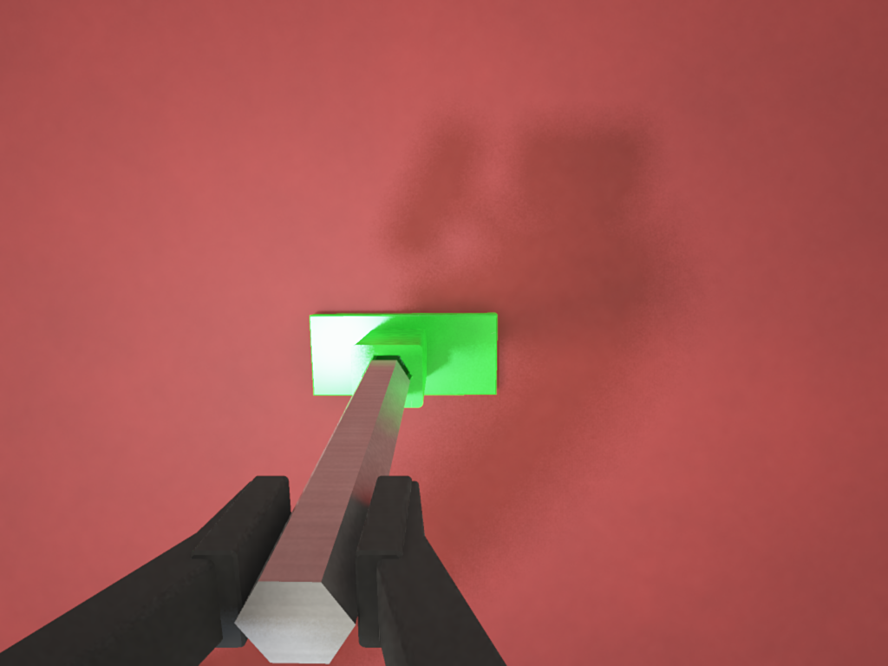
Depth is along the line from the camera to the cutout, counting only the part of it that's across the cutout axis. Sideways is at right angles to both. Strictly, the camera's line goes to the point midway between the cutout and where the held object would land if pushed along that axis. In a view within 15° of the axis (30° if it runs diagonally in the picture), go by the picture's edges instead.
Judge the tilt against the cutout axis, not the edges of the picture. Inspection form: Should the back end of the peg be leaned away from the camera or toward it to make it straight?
The back end should be leaned 7° toward the camera.
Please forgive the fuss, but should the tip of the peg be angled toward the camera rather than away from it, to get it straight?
No
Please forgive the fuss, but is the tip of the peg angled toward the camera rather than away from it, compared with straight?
Yes
